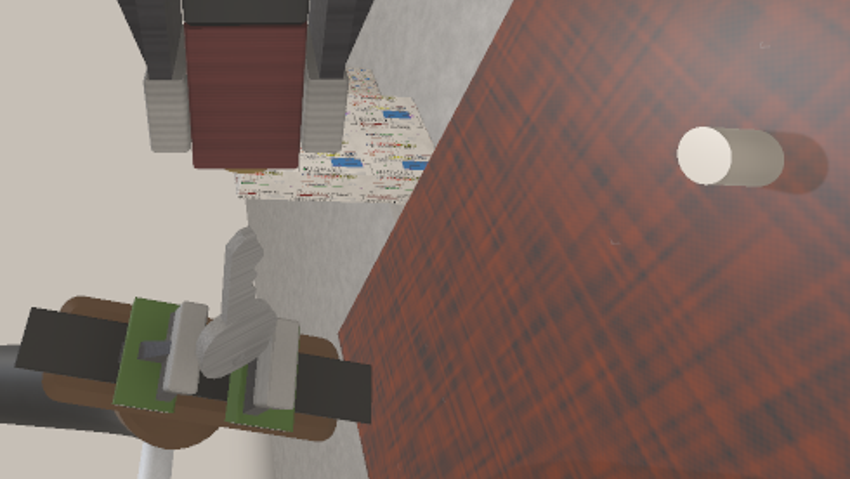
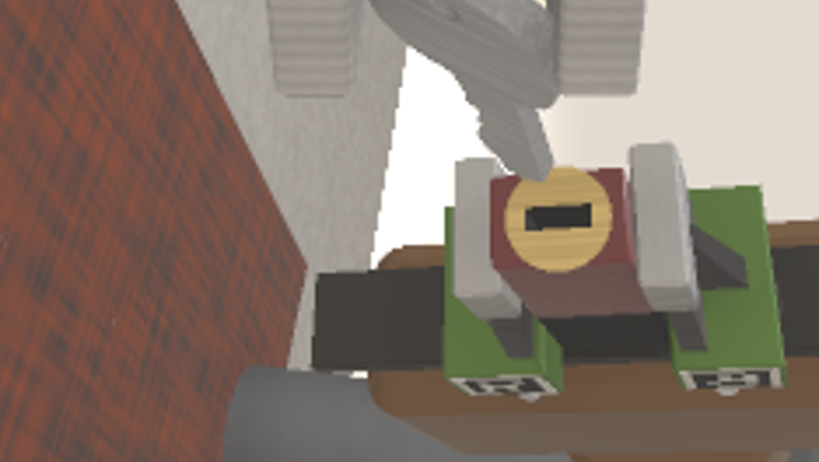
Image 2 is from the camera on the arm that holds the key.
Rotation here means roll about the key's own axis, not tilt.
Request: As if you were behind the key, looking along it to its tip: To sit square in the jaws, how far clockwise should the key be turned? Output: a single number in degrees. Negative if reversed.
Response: -32.1
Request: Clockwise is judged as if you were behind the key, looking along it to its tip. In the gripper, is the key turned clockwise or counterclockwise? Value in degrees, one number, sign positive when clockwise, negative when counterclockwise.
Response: 32.1
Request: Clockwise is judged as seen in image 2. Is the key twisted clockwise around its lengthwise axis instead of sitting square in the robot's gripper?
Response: yes
